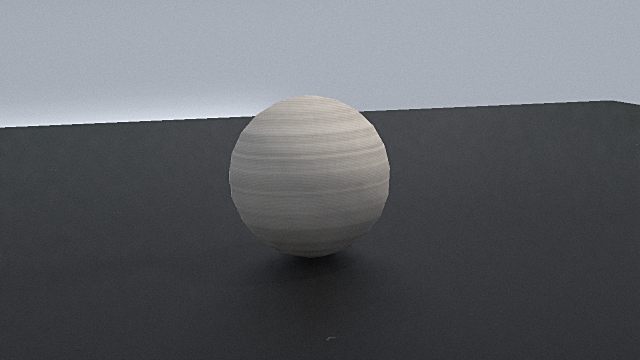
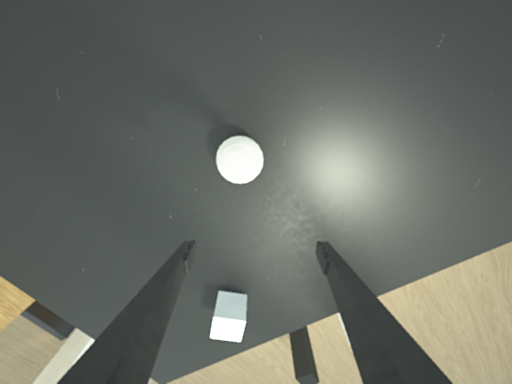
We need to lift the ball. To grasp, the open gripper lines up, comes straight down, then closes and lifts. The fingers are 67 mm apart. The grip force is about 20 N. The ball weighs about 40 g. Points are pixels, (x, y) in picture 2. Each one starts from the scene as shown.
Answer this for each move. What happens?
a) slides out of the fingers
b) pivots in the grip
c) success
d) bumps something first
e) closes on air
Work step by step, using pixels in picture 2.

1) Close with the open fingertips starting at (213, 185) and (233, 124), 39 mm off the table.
Way in: clear.
The fingers overlap it by 7 mm from their tips.
They meet a corner or a slope.
That's too steep for friction to hold.
Answer: a

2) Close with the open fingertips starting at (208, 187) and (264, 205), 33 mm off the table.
Way in: clear.
Between the pads: nothing. They close 11 mm to the side of it.
Answer: e

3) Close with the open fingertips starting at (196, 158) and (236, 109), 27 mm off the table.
Way in: clear.
Between the pads: nothing. They close 6 mm to the side of it.
Answer: e
